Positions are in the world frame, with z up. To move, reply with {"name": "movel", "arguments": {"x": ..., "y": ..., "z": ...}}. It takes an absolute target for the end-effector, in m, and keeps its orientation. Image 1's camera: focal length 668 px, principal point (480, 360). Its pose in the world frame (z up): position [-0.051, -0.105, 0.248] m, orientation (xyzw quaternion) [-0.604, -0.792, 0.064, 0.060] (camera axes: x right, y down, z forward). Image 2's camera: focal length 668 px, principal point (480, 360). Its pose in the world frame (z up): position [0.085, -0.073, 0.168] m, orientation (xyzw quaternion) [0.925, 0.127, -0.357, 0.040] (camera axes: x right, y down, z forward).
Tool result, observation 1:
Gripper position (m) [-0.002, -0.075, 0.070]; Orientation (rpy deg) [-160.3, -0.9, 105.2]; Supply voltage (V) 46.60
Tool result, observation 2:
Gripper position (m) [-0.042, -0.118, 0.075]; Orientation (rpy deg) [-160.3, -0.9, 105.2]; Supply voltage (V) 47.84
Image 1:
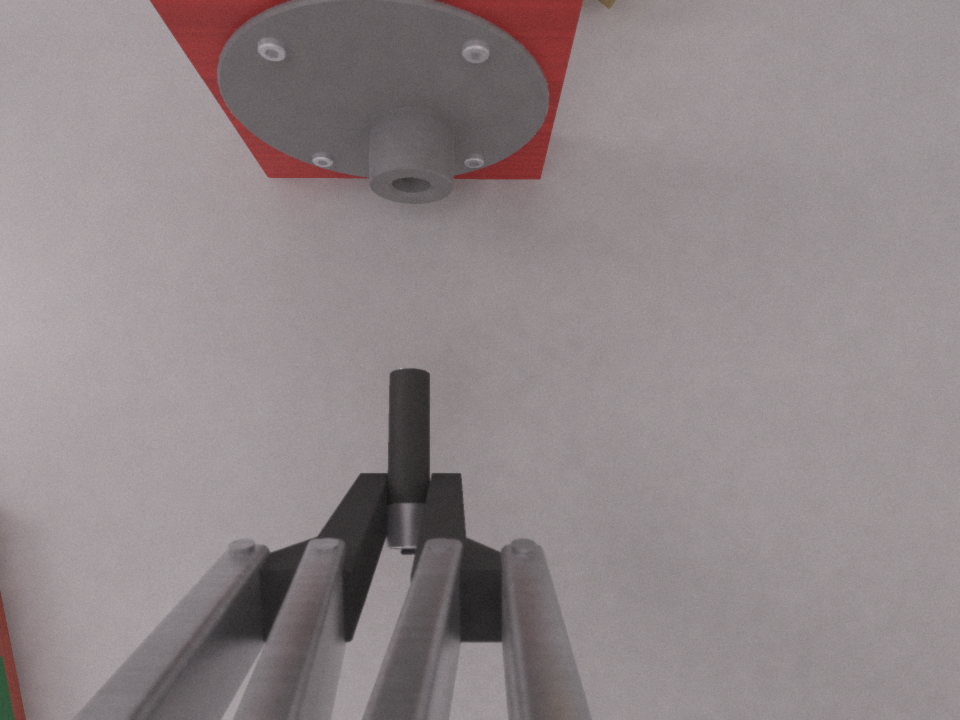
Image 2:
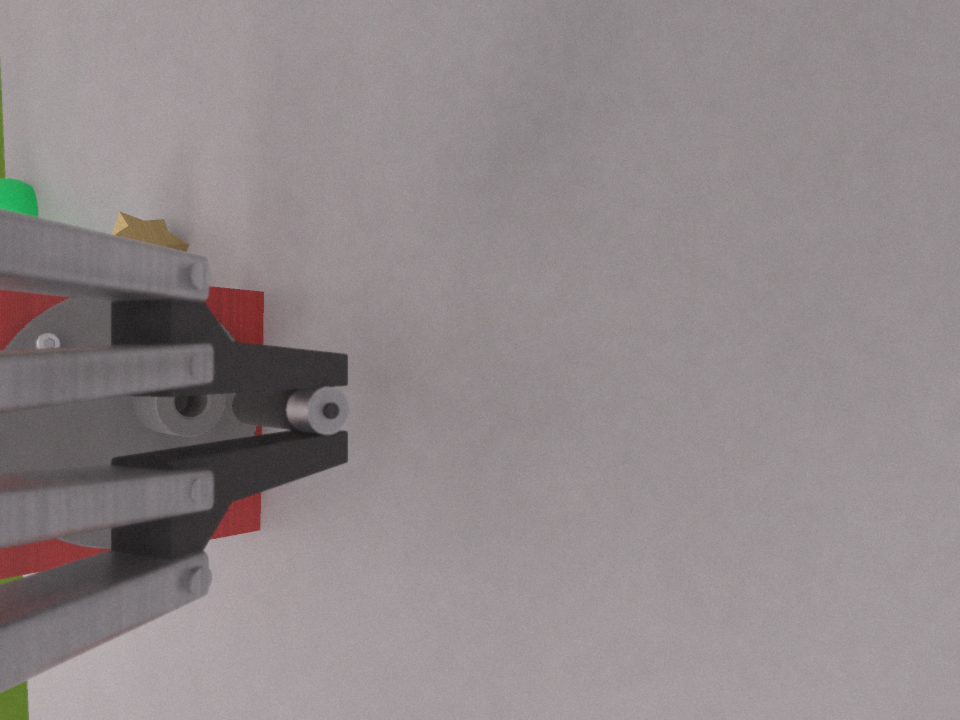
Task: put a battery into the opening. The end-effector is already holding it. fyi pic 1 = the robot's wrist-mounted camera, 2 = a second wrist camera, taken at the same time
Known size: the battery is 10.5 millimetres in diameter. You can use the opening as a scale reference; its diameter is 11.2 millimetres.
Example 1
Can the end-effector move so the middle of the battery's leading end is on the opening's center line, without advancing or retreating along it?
{"name": "movel", "arguments": {"x": -0.042, "y": -0.119, "z": 0.065}}
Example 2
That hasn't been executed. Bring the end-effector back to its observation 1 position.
{"name": "movel", "arguments": {"x": -0.002, "y": -0.075, "z": 0.070}}
